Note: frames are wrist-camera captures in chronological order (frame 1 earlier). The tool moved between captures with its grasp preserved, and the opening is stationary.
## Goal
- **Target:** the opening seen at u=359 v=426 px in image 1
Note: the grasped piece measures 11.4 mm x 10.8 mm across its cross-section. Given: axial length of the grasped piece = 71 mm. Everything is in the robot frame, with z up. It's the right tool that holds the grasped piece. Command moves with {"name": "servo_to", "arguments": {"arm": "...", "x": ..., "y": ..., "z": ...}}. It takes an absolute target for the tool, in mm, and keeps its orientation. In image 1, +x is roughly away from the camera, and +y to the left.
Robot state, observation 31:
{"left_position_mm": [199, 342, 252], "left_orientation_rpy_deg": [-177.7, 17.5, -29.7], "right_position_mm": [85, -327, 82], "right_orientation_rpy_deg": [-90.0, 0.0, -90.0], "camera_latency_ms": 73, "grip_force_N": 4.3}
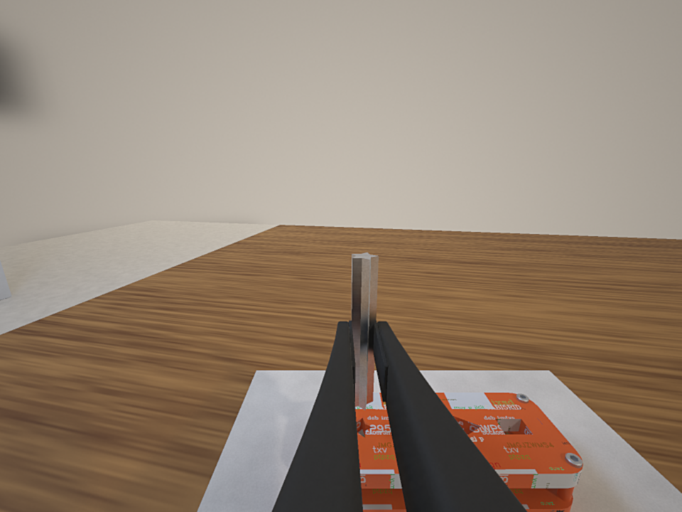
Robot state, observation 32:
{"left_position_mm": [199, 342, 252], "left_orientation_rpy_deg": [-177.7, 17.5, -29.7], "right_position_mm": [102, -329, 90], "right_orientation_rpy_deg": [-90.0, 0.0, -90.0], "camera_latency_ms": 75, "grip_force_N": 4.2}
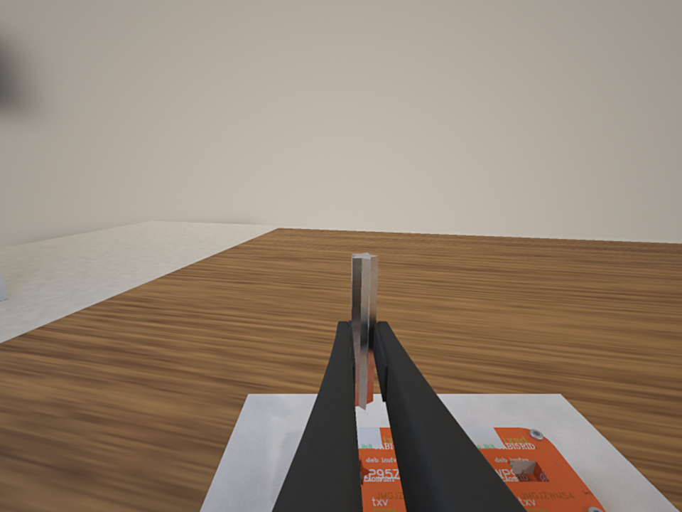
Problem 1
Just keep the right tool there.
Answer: {"name": "servo_to", "arguments": {"arm": "right", "x": 102, "y": -329, "z": 90}}
